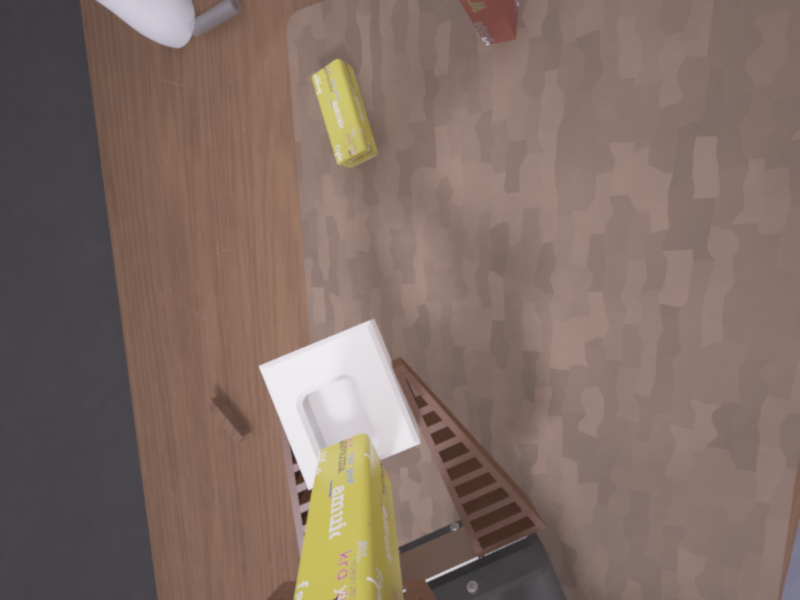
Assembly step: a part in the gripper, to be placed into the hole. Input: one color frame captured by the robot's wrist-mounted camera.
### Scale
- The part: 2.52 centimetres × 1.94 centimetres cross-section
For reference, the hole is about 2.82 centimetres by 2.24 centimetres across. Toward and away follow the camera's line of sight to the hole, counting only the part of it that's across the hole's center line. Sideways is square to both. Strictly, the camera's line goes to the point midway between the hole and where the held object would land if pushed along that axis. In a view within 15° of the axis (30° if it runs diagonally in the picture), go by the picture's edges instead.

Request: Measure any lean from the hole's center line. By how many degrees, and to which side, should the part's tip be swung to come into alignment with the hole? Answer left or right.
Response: 10.3 degrees, right

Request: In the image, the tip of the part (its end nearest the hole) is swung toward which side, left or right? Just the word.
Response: left

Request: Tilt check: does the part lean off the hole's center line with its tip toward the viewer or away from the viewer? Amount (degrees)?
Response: 11.5 degrees toward

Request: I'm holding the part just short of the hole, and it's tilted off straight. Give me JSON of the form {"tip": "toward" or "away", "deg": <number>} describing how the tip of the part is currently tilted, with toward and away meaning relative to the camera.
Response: {"tip": "toward", "deg": 11.5}

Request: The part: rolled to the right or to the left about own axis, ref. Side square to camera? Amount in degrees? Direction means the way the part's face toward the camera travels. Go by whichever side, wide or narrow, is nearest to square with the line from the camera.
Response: 23.8 degrees left

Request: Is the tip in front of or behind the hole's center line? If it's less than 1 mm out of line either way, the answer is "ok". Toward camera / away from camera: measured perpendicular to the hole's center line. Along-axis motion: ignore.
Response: Behind

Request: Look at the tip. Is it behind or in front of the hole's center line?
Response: Behind
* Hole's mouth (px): [338, 421]
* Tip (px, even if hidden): [355, 467]
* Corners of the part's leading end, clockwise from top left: [318, 451], [365, 432], [389, 483], [345, 502]
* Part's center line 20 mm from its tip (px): [354, 509]
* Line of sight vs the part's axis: 36.4 degrees
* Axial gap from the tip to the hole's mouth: 0.87 cm
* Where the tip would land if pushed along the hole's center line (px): [357, 458]
